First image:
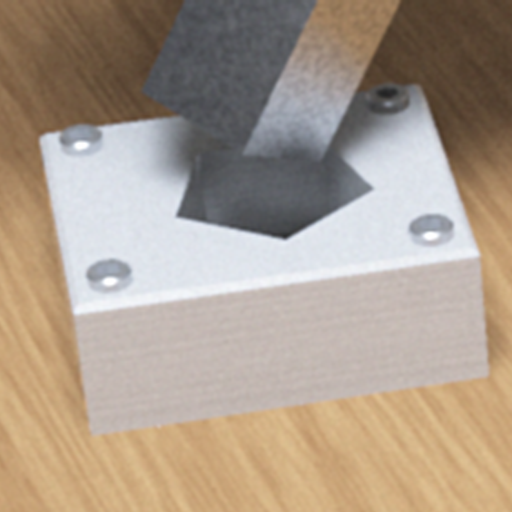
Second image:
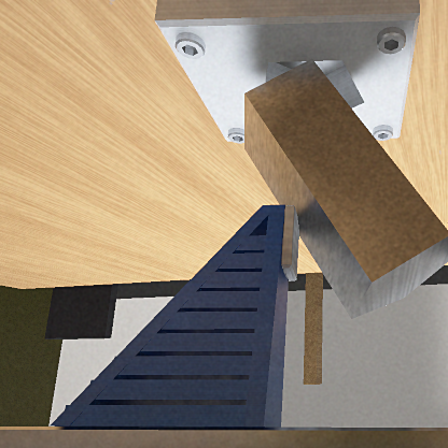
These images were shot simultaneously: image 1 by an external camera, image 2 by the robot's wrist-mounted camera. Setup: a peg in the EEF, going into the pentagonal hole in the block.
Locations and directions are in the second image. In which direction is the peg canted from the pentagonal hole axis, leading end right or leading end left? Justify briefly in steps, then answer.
Leading end at (289, 111)
50 mm back along its center line: (407, 278)
If it were straight, that would be at (281, 320)
The difference has a component of 120.2 px right
At about 4.84 px/mm, that's 120.2 / 4.84 = 24.8 mm
Its tail end leans asin(24.8 / 50) = 30° that way, so its leading end points left
Final answer: Left
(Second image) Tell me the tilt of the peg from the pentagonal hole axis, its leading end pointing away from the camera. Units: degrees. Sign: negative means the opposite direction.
13
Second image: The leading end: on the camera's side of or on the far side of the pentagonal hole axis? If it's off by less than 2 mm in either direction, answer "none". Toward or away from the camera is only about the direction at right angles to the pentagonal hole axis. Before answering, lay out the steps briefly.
The second image: leading end at (289, 111), pentagonal hole at (311, 93)
The first image: leading end at (226, 115), pentagonal hole at (271, 187)
Let g be the gap along the axis, d the offset away from the second image's camera, and s the offset to the right in the second image
s ≈ -5.3 mm
In the second image it looks 4.5 mm out along the axis: 0.81 g + 0.58 d + 0.02 s = 4.5
In the first image it looks 10.4 mm out along the axis: 0.86 g - 0.51 d - 0.04 s = 10.4
Solving: g = 9.1 mm, d = -4.7 mm
Final answer: Camera's side
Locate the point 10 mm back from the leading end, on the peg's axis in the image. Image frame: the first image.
(257, 52)
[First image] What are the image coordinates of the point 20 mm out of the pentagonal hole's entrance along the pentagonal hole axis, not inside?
(257, 59)
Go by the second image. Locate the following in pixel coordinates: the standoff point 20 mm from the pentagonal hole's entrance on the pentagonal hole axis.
(309, 163)
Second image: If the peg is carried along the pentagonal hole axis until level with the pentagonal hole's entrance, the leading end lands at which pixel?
(290, 79)
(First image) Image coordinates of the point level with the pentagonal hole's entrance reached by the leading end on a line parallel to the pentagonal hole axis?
(233, 171)
